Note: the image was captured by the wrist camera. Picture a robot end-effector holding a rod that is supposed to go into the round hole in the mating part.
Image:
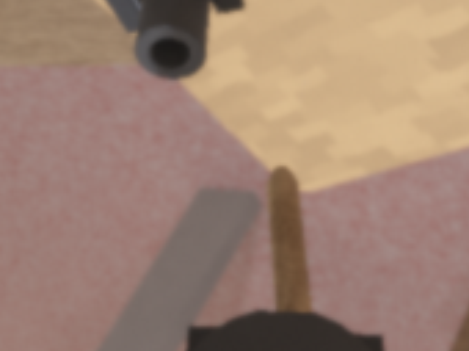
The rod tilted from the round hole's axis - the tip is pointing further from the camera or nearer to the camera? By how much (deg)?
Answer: Further, 7°

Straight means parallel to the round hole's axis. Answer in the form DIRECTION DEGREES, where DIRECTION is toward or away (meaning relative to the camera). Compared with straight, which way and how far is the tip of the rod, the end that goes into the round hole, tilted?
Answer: away 7

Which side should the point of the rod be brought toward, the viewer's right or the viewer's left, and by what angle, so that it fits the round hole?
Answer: The viewer's right, 4°

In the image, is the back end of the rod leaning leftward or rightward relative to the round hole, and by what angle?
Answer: Rightward, 4°

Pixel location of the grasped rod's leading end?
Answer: [281, 172]

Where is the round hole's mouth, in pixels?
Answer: [170, 54]

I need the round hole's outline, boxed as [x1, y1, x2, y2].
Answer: [149, 39, 190, 70]

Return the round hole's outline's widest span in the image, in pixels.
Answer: 41 px

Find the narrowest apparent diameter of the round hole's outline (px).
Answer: 31 px

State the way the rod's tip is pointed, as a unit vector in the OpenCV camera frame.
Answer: [-0.05, -0.69, 0.72]

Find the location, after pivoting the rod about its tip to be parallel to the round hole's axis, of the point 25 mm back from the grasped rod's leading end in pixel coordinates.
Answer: [278, 311]

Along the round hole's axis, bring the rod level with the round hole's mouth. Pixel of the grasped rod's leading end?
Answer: [283, 62]

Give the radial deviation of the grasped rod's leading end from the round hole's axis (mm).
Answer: 18.7 mm
